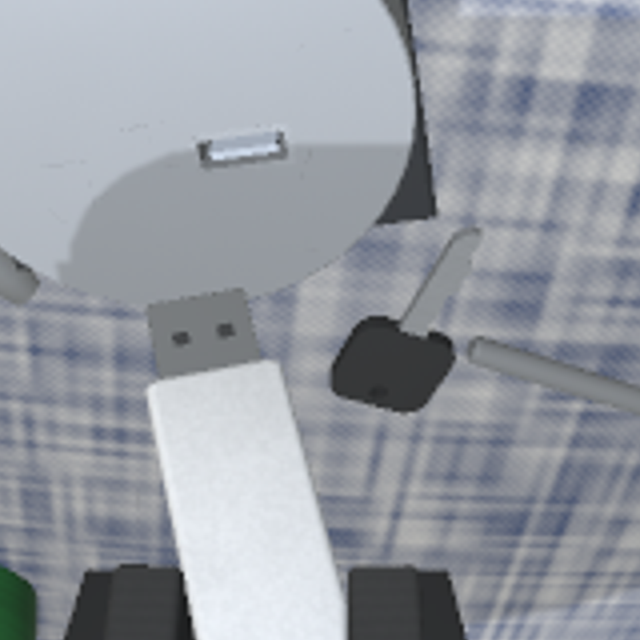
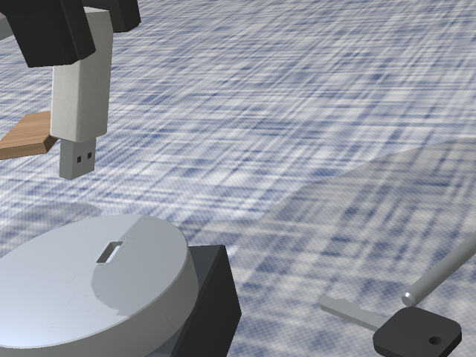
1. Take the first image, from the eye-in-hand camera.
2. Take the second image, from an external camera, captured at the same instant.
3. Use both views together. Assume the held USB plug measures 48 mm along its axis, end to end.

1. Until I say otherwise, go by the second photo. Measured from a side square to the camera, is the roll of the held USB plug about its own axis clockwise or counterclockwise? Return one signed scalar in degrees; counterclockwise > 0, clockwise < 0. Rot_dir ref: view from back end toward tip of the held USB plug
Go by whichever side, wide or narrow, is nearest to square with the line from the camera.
-34

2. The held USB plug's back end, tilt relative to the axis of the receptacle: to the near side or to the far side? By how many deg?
1° to the far side

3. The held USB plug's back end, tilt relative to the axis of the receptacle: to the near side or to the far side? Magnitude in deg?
1° to the far side

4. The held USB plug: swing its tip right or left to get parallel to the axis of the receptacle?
Right

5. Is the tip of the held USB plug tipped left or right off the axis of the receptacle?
Left

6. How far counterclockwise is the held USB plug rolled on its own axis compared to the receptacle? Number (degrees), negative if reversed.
-9

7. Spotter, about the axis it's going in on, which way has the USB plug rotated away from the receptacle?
Clockwise

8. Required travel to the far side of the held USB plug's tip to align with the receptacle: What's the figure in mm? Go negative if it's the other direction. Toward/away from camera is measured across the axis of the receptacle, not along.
3.9

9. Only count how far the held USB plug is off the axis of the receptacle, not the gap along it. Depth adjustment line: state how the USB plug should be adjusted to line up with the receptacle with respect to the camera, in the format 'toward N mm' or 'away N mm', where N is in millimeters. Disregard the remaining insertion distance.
away 3.9 mm
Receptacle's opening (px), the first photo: (242, 150)
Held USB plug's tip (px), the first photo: (195, 305)
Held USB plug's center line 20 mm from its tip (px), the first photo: (228, 450)
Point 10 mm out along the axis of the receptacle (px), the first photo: (239, 193)
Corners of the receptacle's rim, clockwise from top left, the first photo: (196, 142), (282, 130), (289, 158), (203, 170)
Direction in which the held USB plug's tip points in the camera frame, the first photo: [-0.24, -0.72, 0.64]
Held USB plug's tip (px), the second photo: (77, 173)
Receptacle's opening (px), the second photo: (109, 252)
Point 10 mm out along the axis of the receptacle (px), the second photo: (101, 225)
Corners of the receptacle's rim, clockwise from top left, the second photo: (110, 242), (123, 241), (109, 262), (95, 263)
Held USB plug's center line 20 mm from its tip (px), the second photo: (80, 108)
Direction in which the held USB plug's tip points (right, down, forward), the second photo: [-0.12, 0.94, 0.32]
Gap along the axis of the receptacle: 30.7 mm
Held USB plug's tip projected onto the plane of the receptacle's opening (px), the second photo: (105, 259)
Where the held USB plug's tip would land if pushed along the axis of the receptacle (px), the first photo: (212, 156)
